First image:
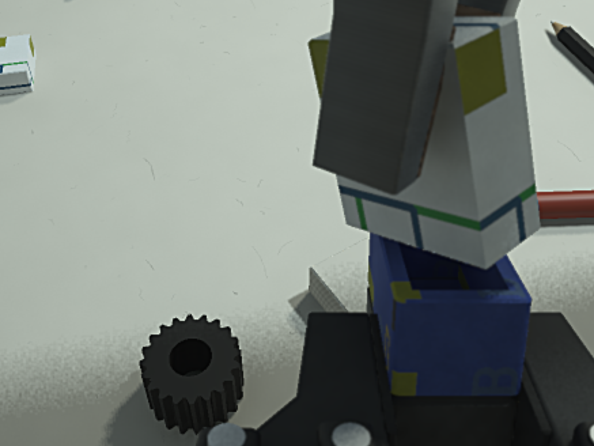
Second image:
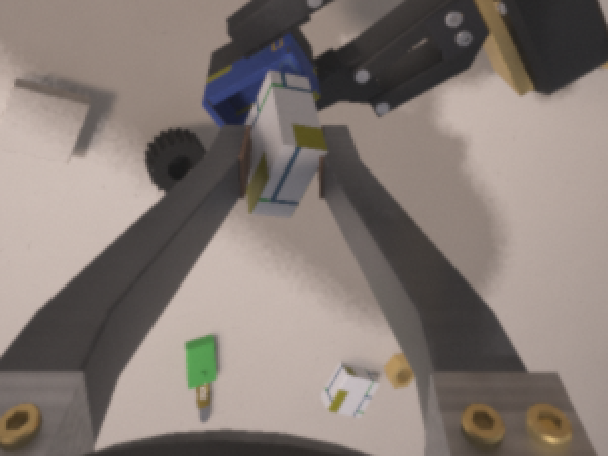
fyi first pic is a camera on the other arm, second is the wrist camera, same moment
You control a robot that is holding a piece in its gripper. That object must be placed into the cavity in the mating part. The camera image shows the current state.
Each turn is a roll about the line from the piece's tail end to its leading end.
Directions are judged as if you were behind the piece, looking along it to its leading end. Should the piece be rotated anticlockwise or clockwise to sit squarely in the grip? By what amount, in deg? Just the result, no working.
Anticlockwise, 22°
